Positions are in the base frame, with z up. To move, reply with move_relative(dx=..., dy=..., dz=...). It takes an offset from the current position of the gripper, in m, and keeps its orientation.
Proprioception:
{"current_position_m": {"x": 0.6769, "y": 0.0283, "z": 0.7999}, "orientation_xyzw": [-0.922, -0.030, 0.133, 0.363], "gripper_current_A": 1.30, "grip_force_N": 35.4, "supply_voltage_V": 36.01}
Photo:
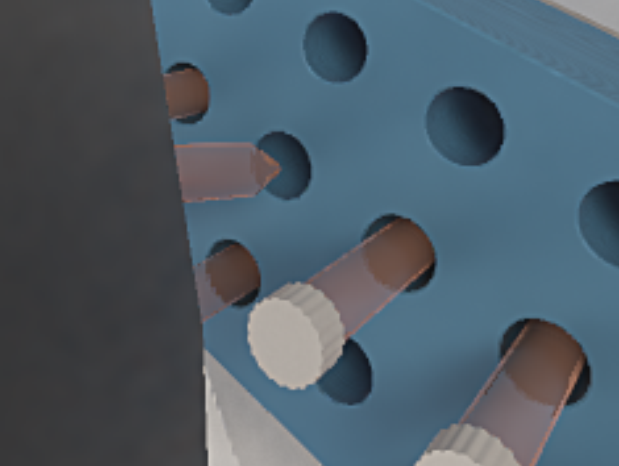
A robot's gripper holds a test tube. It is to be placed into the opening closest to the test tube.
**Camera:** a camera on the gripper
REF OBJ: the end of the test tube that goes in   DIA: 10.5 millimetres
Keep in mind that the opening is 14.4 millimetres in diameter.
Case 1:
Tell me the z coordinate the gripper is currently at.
0.7999 m
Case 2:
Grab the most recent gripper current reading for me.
1.30 A
